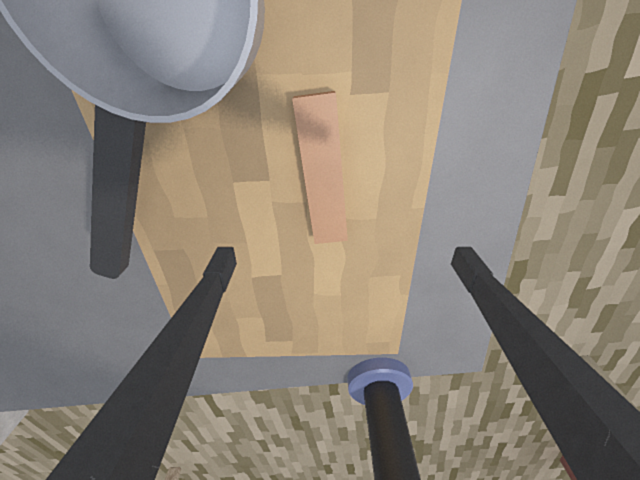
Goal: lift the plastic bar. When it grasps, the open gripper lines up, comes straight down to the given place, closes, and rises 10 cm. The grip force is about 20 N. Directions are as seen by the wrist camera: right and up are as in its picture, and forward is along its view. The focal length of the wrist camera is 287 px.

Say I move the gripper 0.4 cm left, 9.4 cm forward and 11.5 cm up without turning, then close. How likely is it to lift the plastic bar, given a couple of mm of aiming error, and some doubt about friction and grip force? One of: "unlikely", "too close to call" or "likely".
too close to call

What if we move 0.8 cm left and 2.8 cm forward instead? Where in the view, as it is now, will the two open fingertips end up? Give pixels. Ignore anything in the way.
[237, 252] and [411, 252]

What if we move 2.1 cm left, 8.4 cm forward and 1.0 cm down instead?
[240, 262] and [366, 263]

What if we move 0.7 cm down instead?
[235, 271] and [452, 272]

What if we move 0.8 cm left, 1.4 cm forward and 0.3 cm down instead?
[228, 259] and [421, 259]
